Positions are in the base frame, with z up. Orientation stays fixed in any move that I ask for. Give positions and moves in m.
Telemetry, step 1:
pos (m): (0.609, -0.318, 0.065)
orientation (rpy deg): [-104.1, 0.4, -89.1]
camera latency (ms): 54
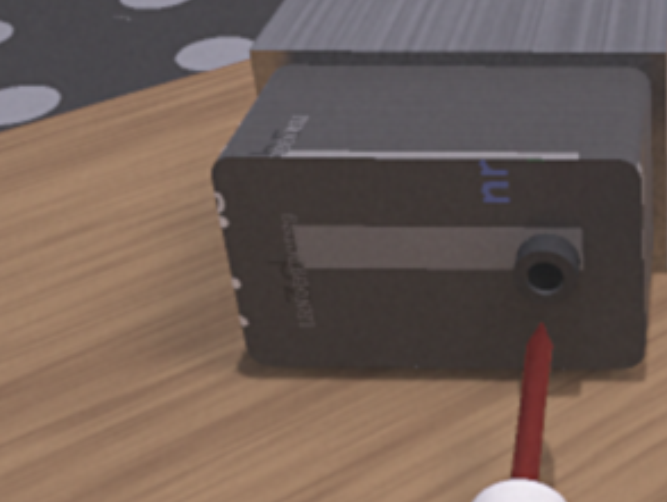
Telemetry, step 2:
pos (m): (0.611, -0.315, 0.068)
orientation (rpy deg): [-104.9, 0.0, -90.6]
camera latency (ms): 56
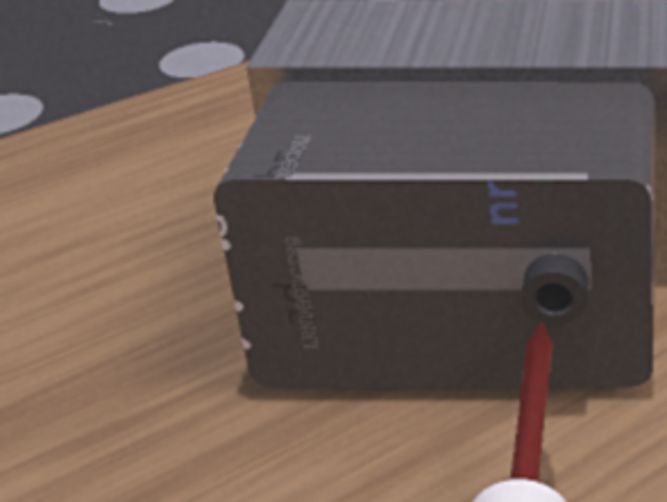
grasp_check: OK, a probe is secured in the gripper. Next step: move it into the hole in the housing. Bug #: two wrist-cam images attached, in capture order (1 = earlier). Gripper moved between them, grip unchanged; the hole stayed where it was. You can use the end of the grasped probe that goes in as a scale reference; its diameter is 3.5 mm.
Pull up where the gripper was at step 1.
(0.609, -0.318, 0.065)
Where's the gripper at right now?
(0.611, -0.315, 0.068)
